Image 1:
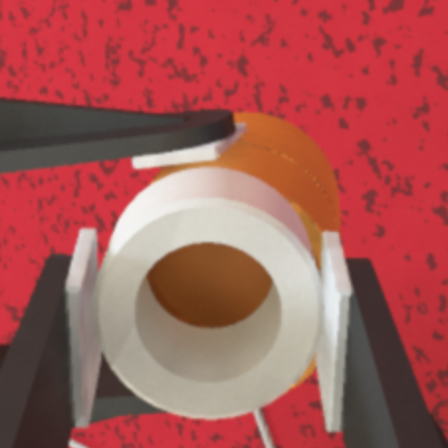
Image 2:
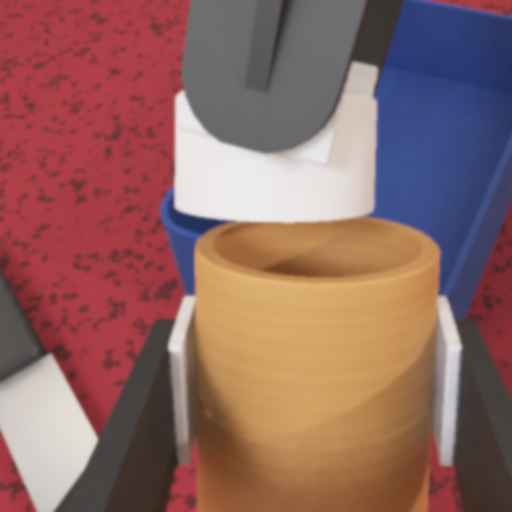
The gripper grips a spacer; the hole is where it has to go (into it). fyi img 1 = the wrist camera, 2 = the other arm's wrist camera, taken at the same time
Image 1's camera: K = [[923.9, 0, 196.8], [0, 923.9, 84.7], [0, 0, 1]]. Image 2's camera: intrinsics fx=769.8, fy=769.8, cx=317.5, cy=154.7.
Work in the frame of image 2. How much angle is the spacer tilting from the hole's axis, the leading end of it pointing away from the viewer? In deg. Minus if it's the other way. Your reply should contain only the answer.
-6

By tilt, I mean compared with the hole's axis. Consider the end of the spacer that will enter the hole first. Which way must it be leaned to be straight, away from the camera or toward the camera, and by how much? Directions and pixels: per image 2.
Away from the camera, 6°
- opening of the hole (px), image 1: (220, 295)
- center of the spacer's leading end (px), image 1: (210, 267)
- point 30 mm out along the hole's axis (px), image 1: (195, 382)
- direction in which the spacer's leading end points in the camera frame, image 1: [0.03, -0.15, 0.99]
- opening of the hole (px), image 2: (317, 242)
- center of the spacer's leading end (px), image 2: (275, 206)
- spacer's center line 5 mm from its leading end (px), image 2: (275, 175)
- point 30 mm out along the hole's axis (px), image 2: (321, 57)
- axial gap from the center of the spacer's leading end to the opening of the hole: 6 mm
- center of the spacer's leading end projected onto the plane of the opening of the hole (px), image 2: (274, 241)
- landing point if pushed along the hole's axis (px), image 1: (214, 254)

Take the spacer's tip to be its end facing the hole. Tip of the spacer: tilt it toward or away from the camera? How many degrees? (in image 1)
Toward, 3°

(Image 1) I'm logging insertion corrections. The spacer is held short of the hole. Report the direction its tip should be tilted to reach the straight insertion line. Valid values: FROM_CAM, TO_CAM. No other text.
TO_CAM

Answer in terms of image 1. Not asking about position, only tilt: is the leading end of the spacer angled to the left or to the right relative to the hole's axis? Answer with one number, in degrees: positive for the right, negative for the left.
-6

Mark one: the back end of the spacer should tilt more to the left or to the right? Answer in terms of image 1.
left
